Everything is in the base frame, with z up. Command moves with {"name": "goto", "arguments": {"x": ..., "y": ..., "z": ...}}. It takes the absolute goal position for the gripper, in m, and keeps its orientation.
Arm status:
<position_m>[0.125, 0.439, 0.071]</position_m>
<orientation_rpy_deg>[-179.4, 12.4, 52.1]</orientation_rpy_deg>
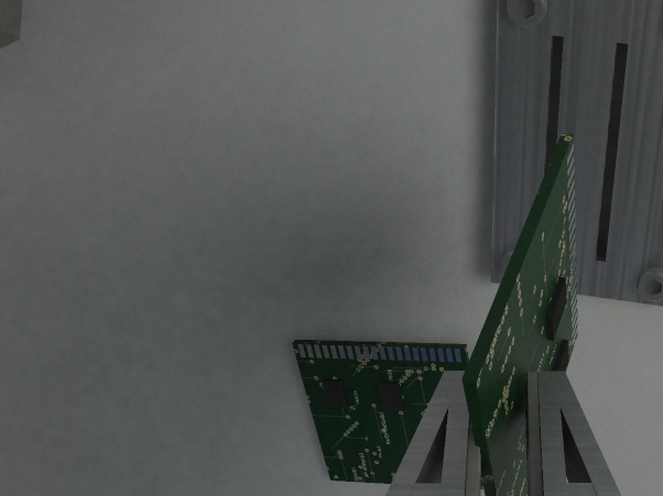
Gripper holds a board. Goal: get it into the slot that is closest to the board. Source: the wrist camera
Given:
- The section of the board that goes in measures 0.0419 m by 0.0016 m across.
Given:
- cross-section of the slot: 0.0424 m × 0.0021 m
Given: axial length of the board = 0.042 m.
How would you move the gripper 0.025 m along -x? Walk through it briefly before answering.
Now at [0.125, 0.439, 0.071]
Move by [-0.025, 0.000, 0.000]
x: 0.125 - 0.025 = 0.100
y: 0.439 + 0.000 = 0.439
z: 0.071 + 0.000 = 0.071
So: {"name": "goto", "arguments": {"x": 0.100, "y": 0.439, "z": 0.071}}
